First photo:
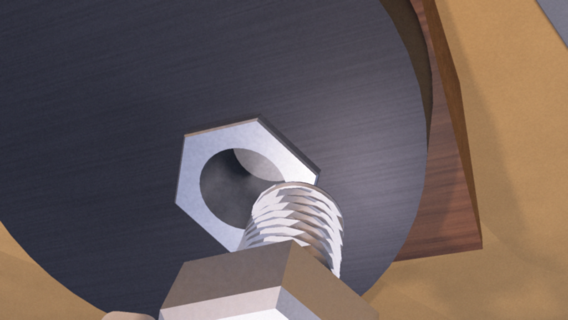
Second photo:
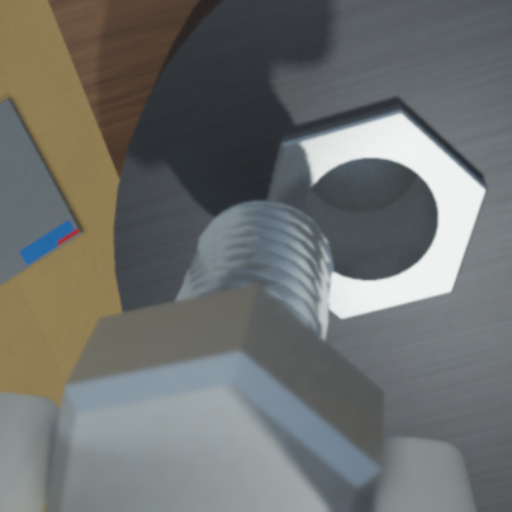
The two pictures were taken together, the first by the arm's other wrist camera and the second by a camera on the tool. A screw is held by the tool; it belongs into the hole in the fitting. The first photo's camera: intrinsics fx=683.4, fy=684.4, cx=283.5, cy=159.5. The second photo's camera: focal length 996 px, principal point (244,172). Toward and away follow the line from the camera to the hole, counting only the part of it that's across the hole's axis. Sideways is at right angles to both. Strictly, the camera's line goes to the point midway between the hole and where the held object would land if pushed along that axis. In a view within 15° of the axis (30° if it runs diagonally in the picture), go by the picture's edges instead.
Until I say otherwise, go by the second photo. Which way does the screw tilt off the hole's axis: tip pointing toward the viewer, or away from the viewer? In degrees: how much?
1° toward
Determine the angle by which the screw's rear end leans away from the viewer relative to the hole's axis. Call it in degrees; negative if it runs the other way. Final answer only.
1
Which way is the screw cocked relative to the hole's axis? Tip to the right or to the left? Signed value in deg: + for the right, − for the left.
5
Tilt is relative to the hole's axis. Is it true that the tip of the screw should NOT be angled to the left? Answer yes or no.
no
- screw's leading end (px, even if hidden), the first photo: (298,221)
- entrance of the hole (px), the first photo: (243,190)
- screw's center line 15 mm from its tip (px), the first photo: (285,271)
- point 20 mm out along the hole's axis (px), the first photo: (207,248)
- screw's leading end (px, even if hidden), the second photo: (265,259)
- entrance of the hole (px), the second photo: (369,220)
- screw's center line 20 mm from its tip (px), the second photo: (239,359)
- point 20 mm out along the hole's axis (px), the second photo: (381,303)
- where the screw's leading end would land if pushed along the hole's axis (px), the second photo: (268,222)
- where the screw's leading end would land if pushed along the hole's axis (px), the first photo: (309,194)
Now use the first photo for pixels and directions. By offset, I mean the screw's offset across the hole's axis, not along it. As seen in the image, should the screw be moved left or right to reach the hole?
Left
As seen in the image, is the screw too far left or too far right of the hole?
Too far right
